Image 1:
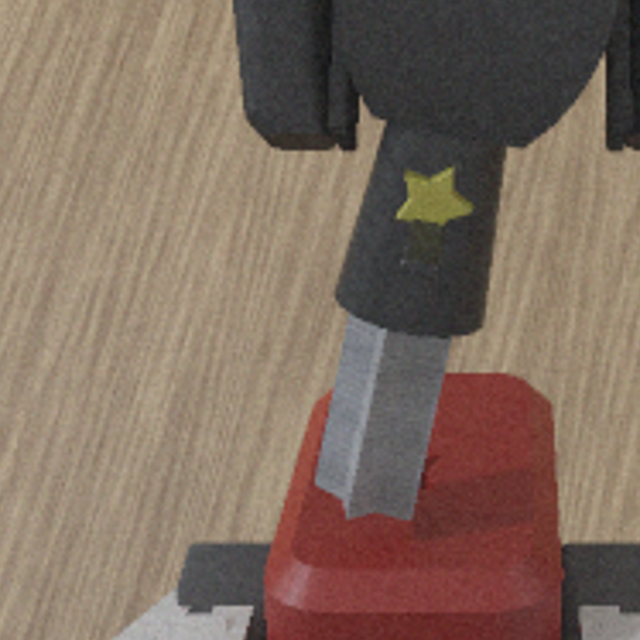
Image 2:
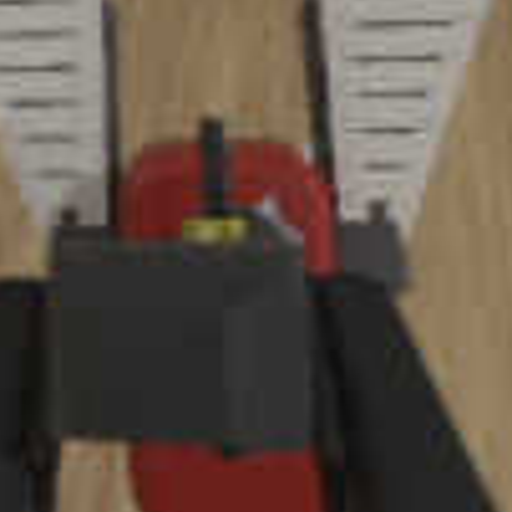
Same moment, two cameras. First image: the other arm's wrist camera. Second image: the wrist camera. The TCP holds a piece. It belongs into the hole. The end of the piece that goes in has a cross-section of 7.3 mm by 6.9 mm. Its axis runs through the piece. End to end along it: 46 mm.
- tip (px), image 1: (368, 495)
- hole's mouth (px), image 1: (394, 472)
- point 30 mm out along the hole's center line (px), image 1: (384, 80)
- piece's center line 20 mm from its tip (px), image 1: (427, 225)
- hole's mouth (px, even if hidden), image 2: (253, 316)
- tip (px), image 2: (261, 235)
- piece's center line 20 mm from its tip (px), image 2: (224, 282)
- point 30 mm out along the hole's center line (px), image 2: (281, 410)
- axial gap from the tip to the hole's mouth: 2.4 mm
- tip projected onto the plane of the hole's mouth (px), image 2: (259, 231)
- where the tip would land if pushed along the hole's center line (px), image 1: (369, 526)
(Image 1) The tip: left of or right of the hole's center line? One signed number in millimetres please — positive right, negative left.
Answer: -1.8
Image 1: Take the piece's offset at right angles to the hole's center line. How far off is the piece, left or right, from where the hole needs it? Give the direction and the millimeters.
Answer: 1.8 mm left
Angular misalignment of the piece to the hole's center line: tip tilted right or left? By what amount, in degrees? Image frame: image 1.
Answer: 12° left
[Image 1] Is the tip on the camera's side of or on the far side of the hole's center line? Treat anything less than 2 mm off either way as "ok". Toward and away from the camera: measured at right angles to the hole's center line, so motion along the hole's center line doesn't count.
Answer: camera's side
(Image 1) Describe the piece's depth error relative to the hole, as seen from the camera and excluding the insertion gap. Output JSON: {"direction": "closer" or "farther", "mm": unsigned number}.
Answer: {"direction": "closer", "mm": 7.0}
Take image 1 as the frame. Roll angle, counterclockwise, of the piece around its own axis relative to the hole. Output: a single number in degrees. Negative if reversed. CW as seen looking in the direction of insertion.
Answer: 0
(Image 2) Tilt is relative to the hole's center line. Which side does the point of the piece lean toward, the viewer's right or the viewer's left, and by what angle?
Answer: The viewer's right, 12°
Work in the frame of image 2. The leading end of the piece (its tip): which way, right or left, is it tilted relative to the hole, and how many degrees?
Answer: Right, 12°
